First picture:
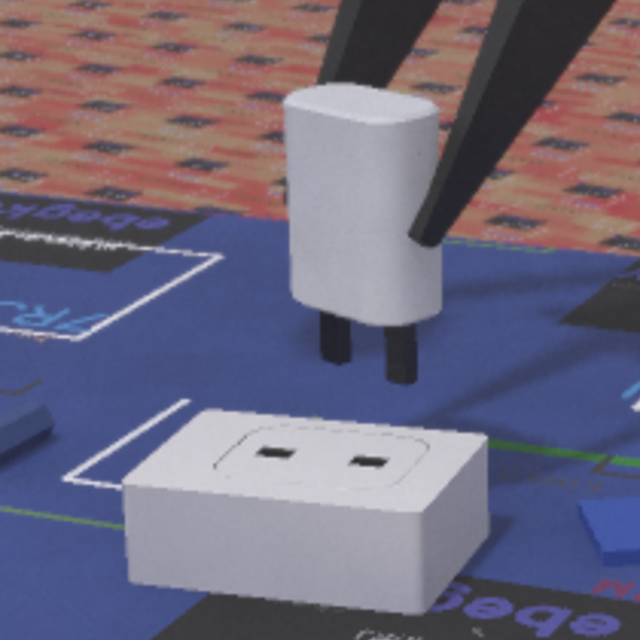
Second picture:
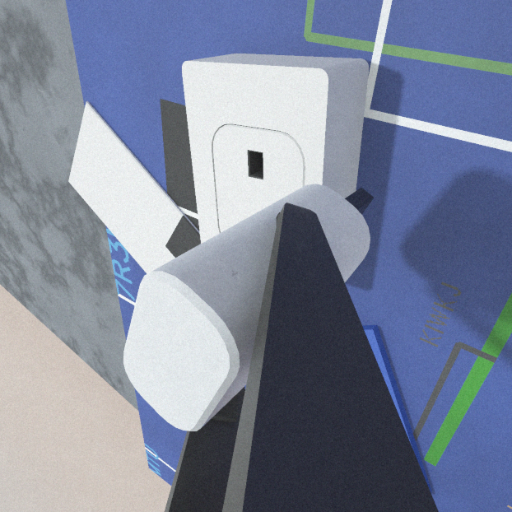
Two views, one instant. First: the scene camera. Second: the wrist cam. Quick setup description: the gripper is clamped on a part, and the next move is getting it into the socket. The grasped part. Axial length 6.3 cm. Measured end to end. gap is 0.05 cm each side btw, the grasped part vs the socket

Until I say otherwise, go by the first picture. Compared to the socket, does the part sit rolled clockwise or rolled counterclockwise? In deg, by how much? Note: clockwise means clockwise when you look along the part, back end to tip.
clockwise, 28°
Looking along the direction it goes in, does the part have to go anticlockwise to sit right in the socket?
Yes
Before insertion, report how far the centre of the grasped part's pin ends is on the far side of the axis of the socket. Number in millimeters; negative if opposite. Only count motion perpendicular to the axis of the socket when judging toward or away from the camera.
+32.1
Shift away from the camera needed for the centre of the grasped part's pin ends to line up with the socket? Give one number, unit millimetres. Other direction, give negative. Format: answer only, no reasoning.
-32.1
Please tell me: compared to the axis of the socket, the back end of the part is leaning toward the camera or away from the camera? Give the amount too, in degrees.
0°
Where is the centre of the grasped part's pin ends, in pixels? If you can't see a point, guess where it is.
x=368, y=371
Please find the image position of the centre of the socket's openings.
x=322, y=457
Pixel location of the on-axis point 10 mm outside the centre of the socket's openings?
x=320, y=414
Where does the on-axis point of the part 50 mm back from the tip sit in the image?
x=362, y=158
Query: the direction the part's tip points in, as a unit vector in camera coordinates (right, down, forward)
[0.03, 0.91, 0.41]
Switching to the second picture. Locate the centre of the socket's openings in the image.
x=256, y=199
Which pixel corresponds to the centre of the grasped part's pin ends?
x=340, y=233
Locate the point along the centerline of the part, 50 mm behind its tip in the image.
x=218, y=326
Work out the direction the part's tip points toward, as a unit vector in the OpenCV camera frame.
[0.59, -0.48, 0.65]
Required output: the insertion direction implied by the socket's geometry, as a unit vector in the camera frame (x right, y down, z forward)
[0.59, -0.48, 0.65]
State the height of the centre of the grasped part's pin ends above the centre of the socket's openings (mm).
8.6 mm
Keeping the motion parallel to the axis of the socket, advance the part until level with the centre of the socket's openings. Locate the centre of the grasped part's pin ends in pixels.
x=354, y=221
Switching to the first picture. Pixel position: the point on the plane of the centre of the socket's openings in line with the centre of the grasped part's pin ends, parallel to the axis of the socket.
x=369, y=407
